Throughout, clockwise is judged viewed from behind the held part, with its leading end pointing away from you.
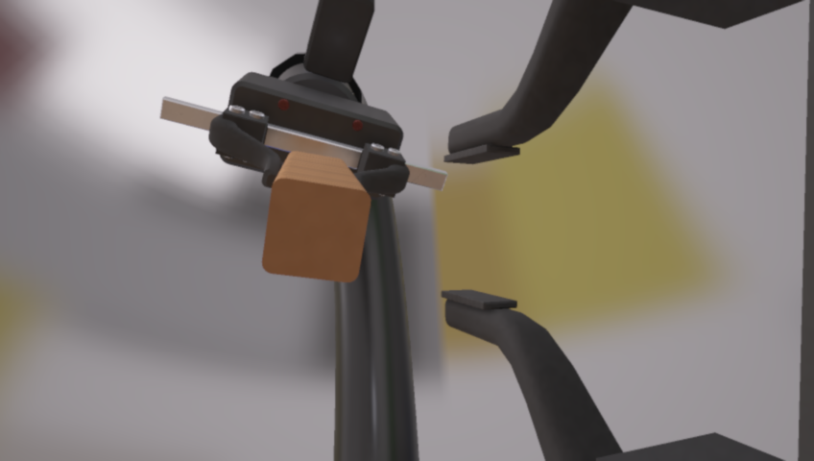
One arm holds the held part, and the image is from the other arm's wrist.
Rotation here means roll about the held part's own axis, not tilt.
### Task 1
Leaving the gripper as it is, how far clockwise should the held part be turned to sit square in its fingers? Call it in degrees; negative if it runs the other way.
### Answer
-5.0

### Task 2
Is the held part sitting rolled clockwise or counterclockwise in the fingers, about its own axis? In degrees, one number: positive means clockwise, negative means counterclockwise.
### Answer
+5.0
